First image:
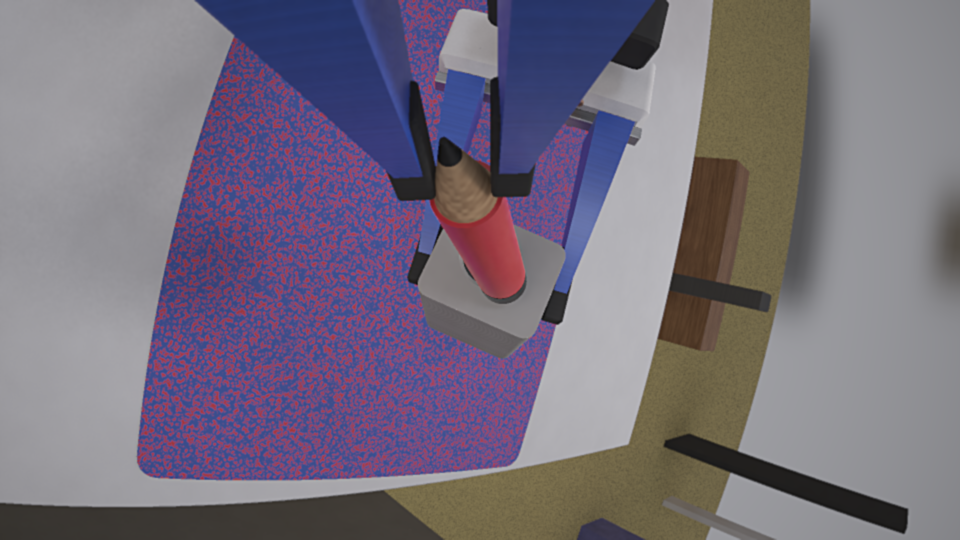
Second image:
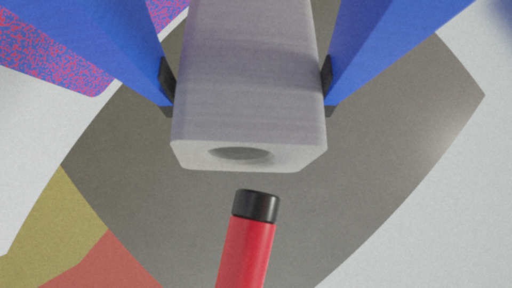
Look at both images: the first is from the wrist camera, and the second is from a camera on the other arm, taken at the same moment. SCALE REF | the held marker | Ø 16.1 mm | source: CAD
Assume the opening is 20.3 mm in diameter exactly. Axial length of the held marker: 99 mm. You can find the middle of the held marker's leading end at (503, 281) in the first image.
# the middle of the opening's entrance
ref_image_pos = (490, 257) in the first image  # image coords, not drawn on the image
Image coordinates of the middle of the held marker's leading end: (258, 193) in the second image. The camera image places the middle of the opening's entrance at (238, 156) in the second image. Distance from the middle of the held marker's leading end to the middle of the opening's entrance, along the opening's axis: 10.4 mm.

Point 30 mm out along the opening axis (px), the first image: (497, 231)
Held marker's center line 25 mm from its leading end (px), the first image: (495, 261)
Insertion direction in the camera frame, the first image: [-0.04, 0.25, 0.97]
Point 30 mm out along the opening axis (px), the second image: (237, 250)
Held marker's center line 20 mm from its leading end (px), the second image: (247, 248)
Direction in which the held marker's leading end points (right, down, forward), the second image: [0.21, -0.95, 0.24]
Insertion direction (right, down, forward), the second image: [0.01, -0.96, 0.29]
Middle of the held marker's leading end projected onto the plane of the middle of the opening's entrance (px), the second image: (259, 164)
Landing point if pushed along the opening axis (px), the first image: (500, 288)

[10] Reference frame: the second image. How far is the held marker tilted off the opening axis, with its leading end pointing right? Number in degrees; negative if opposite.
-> 11.5

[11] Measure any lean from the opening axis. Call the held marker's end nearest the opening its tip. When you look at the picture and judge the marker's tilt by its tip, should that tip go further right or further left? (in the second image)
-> The tip should go further left.

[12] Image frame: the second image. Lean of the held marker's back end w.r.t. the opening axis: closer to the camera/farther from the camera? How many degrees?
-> 2.6° farther

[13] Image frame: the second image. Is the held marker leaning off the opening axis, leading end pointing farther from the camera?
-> No

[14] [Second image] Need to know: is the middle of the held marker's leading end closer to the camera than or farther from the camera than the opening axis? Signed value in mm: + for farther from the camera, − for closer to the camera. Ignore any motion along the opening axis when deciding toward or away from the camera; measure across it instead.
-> 10.0
